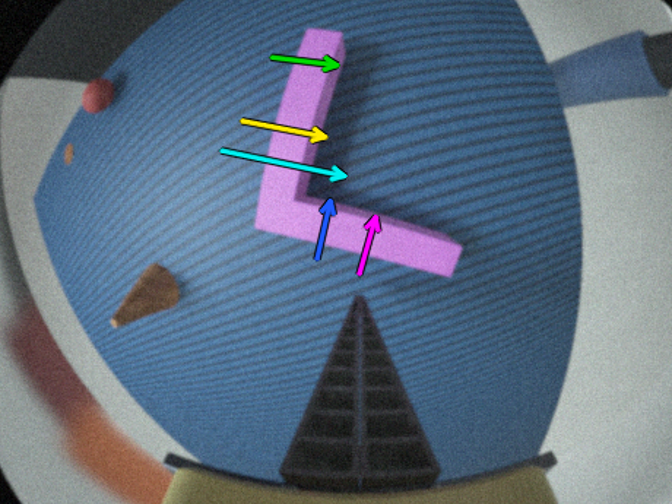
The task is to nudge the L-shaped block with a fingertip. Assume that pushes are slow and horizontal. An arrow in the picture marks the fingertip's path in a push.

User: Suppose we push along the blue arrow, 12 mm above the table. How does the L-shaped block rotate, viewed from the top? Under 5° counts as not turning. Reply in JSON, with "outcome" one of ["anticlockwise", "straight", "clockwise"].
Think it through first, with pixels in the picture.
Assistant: The push goes from [317, 258] to [330, 201].
In the picture, it goes mostly up.
The center of mass is at [333, 175].
The push's line passes through the center of mass.
Pushing up, through the center of mass, slides it with almost no turn.
Answer: {"outcome": "straight"}
